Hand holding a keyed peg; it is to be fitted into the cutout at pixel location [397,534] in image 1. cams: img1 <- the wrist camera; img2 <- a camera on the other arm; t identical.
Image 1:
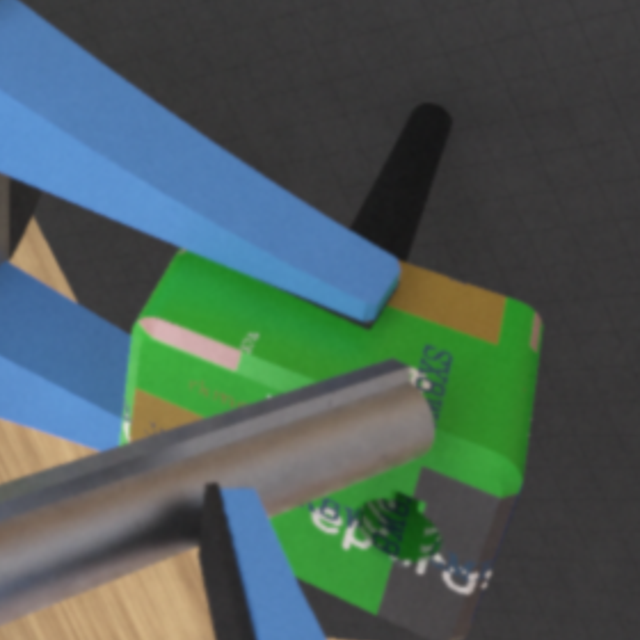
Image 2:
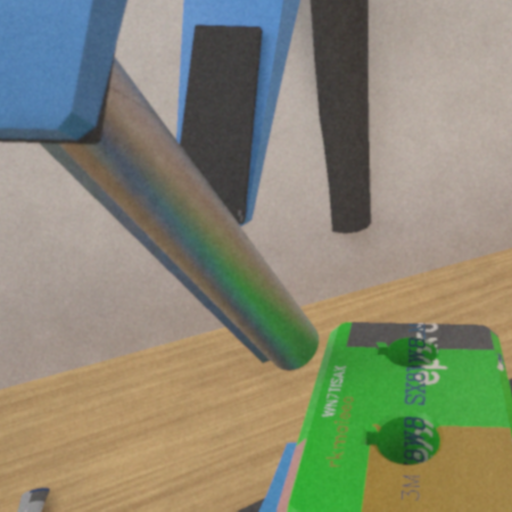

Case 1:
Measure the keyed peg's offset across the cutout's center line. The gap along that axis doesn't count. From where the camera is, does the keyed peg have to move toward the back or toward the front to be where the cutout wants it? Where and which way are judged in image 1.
back

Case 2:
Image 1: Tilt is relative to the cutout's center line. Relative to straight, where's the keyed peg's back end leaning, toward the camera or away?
It's leaning toward the camera.

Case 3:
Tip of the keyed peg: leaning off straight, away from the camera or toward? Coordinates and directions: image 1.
Away

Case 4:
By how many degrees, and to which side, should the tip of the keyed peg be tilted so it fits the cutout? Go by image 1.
32° to the left

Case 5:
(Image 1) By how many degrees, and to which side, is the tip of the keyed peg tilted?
32° to the right

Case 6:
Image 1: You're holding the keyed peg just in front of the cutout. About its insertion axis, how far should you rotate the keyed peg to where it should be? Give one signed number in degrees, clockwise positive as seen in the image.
+16°
